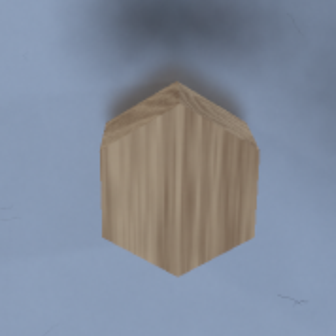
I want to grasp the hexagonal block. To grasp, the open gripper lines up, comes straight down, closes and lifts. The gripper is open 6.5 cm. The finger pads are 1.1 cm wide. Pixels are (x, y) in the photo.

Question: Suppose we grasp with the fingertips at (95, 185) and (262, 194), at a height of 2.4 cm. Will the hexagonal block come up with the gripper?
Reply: Yes.
